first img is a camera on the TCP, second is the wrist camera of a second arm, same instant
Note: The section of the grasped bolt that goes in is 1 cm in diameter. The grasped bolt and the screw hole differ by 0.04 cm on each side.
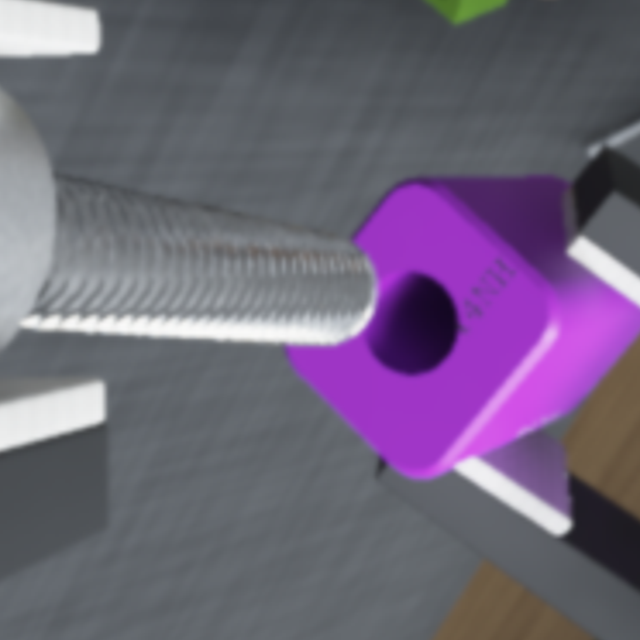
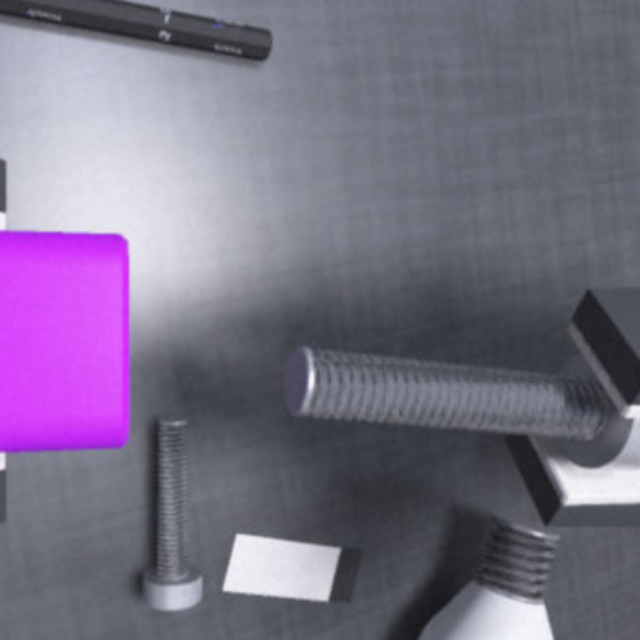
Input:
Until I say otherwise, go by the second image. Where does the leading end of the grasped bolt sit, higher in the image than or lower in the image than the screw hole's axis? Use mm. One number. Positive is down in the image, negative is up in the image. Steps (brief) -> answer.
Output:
Leading end at [295, 380], screw hole at [125, 340]
Gap along the axis ≈ 23.3 mm
Pushed straight in, it lands at [124, 383]
Its miss has a component of 43.9 px down in the image
Scale that way ≈ 7.64 px/mm
Offset = 43.9 / 7.64 = 5.7 mm
Final answer: 5.7

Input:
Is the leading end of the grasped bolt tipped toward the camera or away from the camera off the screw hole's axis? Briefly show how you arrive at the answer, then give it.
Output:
Leading end at [295, 380]
50 mm back along its center line: [584, 408]
If it were straight, that would be at [605, 375]
The difference has a component of 19.1 px away from the camera
At about 4.14 px/mm, that's 19.1 / 4.14 = 4.6 mm
Its back end leans asin(4.6 / 50) = 5° that way, so its leading end points toward the camera
Final answer: Toward

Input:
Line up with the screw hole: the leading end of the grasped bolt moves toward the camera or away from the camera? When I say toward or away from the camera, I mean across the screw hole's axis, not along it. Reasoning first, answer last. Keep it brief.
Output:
The second image: leading end at [295, 380], screw hole at [125, 340]
The first image: leading end at [327, 290], screw hole at [410, 323]
Let g be the gap along the axis, d the offset away from the second image's camera, and s the offset downward in the second image
s ≈ 5.7 mm
In the second image it looks 23.3 mm out along the axis: 1.0 g - 0.04 d = 23.3
In the first image it looks -4.4 mm across the axis (down is positive): -0.83 d - 0.55 s = -4.4
Solving: g = 23.4 mm, d = 1.5 mm
Final answer: Toward

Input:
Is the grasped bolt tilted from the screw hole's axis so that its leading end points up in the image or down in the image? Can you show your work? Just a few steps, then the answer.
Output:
Leading end at [295, 380]
50 mm back along its center line: [584, 408]
If it were straight, that would be at [605, 375]
The difference has a component of 34.6 px down in the image
At about 6.32 px/mm, that's 34.6 / 6.32 = 5.5 mm
Its back end leans asin(5.5 / 50) = 6° that way, so its leading end points up in the image
Final answer: Up
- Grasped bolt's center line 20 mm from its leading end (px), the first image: [204, 272]
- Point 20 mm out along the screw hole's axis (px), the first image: [316, 344]
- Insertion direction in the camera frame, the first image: [0.25, 0.01, 0.97]
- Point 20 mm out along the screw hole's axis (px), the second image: [274, 339]
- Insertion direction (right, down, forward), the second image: [-0.97, 0.00, -0.24]
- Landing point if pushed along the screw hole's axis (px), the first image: [436, 272]
